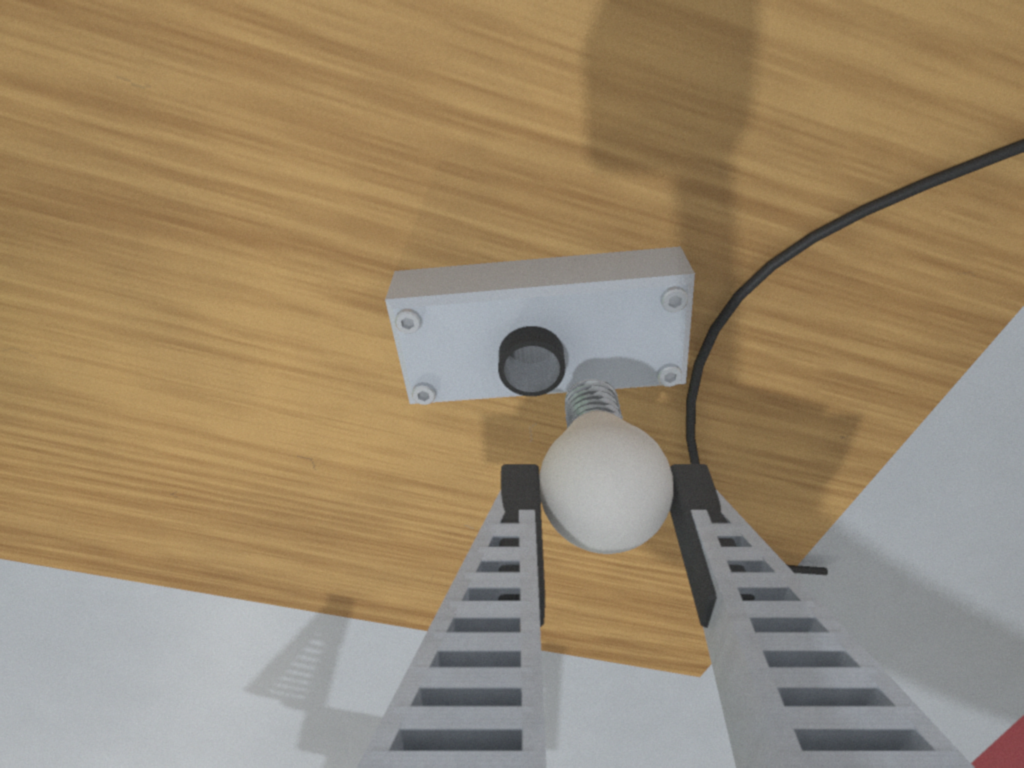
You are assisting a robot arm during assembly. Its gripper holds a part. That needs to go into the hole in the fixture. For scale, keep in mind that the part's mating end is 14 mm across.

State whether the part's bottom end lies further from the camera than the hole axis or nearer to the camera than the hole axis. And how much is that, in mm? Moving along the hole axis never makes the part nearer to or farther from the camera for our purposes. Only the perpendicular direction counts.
further, 5.7 mm
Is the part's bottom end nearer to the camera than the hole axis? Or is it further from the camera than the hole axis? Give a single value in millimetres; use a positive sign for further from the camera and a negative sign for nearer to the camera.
+5.7
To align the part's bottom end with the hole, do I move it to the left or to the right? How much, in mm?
left, 14.5 mm
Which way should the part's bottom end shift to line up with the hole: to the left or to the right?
left
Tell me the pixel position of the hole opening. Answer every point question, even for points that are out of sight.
[531, 369]
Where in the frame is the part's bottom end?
[590, 399]
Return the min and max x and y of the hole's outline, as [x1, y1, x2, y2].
[504, 346, 559, 392]
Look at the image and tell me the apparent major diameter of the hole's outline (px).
56 px
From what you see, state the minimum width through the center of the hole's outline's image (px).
46 px
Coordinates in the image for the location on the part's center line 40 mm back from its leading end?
[609, 515]
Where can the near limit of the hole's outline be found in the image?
[528, 346]
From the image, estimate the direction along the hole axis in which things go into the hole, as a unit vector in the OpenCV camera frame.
[0.00, -0.59, 0.81]
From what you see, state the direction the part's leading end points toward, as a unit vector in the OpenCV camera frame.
[0.00, -0.59, 0.81]
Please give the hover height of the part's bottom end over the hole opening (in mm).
8.1 mm
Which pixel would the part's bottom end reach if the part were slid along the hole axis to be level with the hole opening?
[587, 381]
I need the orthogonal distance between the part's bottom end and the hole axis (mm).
15.6 mm
